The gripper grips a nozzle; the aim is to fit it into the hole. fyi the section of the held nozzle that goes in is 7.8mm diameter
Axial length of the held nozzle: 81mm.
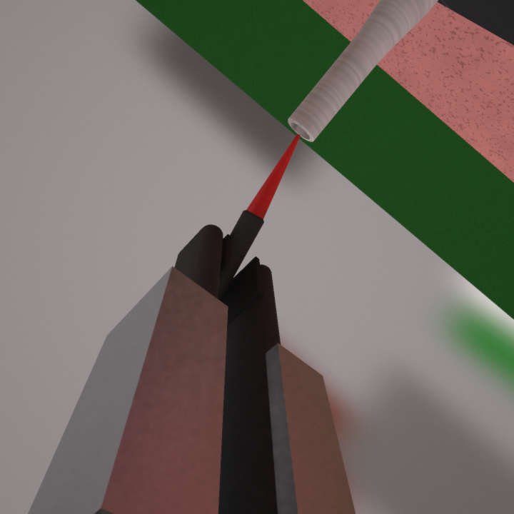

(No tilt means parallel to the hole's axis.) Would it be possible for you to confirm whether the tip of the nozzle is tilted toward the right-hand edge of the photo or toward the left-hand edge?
It is tilted toward the left-hand edge.
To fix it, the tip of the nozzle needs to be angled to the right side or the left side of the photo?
It needs to be angled to the right side.
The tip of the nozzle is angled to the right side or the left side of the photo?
It is angled to the left side.
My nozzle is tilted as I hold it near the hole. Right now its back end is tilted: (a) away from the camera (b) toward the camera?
a
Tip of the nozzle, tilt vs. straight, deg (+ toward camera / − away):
3°
